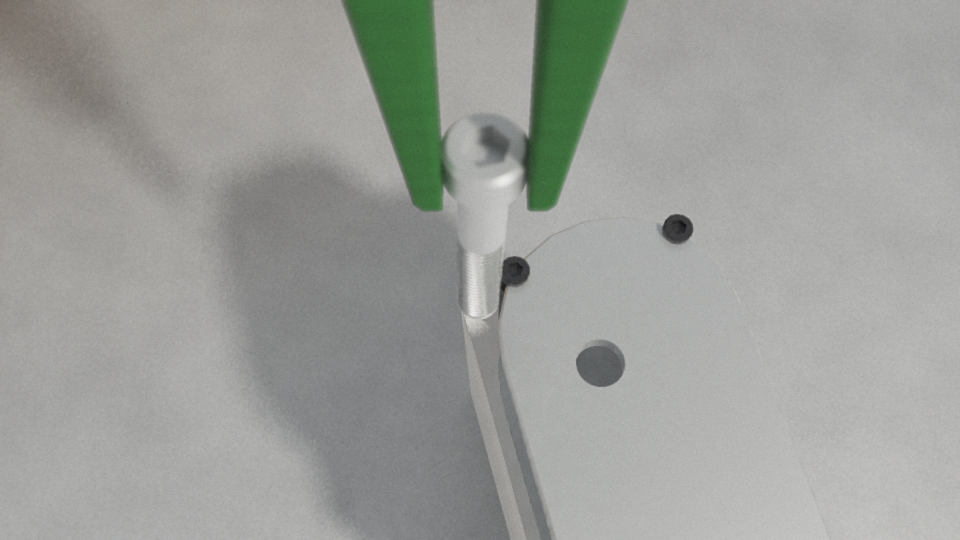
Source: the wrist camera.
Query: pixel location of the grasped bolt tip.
x=478, y=301
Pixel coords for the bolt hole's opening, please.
x=600, y=363
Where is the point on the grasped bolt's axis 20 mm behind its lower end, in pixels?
x=481, y=237
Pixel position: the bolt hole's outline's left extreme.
x=576, y=359
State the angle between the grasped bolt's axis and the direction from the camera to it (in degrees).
23°
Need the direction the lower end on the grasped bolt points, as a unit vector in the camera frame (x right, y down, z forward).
[-0.03, 0.42, 0.91]
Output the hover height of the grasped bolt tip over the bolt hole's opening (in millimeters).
8 mm
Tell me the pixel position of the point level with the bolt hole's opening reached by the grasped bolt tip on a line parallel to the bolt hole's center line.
x=479, y=318
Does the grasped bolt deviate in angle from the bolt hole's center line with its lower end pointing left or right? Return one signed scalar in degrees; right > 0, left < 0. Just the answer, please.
-1
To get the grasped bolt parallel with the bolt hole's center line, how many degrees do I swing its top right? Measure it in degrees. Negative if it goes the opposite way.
-1
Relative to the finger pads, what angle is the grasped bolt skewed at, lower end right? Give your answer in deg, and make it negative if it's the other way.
-1
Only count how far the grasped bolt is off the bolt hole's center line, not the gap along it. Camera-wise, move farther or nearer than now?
Nearer
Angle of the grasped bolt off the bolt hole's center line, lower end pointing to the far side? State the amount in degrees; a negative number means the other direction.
-5
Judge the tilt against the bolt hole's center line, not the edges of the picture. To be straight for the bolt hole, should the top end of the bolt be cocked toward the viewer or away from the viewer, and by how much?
Toward the viewer, 5°
